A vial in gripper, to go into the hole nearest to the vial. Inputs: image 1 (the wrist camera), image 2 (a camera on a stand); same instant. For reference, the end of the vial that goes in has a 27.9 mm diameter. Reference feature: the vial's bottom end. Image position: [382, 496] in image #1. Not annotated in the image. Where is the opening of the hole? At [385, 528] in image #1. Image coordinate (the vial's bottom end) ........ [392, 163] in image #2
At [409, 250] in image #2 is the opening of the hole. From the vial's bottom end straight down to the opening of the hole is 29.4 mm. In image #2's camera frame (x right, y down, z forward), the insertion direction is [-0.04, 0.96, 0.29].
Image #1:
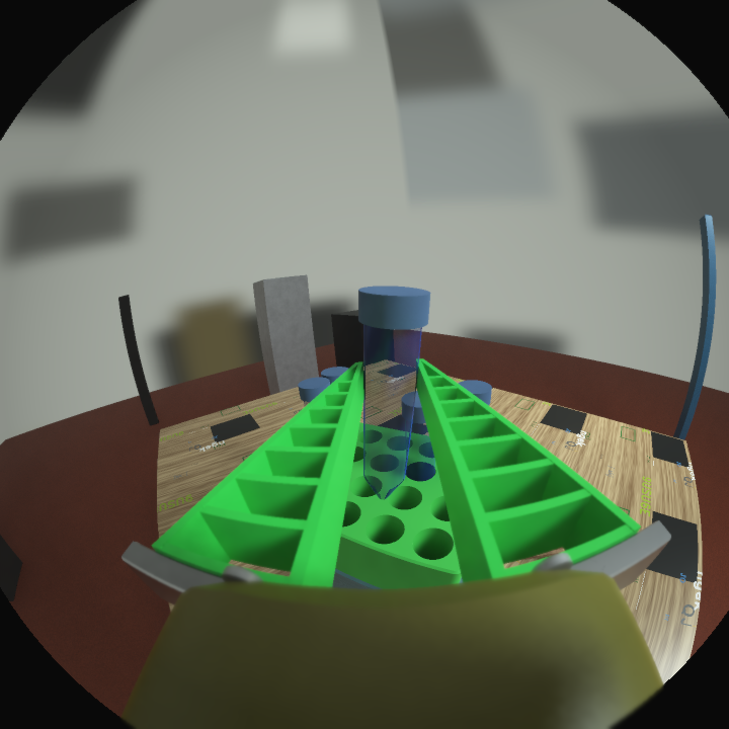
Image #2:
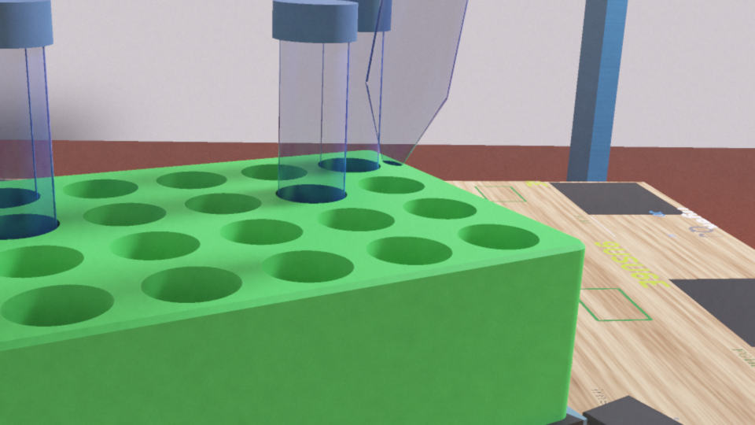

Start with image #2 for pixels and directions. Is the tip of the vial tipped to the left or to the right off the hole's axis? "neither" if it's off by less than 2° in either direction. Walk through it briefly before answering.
Tip at [392, 163]
50 mm back along its center line: [421, 14]
If it were straight, that would be at [399, 12]
The difference has a component of 22.0 px to the right
At about 3.09 px/mm, that's 22.0 / 3.09 = 7.1 mm
Its tail end leans asin(7.1 / 50) = 8° that way, so its tip points to the left
Answer: left
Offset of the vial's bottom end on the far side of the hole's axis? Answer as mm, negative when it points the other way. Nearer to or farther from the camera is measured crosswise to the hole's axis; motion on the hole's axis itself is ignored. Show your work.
Image #2: tip at [392, 163], hole at [409, 250]
Image #1: tip at [382, 496], hole at [385, 528]
Let g be the gap along the axis, d the offset away from image #2's camera, and s the offset to the right in image #2
s ≈ -7.2 mm
In image #2 it looks 29.1 mm out along the axis: 0.94 g + 0.33 d = 29.1
In image #1 it looks 0.0 mm across the axis (right is positive): 0.88 d + 0.48 s = 0.0
Solving: g = 29.6 mm, d = 3.9 mm
Answer: 3.9
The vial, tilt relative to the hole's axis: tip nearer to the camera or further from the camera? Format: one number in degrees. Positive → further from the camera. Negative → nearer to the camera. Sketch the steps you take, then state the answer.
If it were straight, the vial would be seen about 76° from end-on
It's seen about 78° from end-on
Its tail end leans 78 - 76 = 2° further from the camera, so its tip points nearer to the camera
Answer: -2
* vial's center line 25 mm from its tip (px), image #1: [384, 473]
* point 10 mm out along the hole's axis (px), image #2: [410, 222]
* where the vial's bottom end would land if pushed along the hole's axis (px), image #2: [388, 245]
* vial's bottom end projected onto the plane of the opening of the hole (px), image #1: [384, 521]
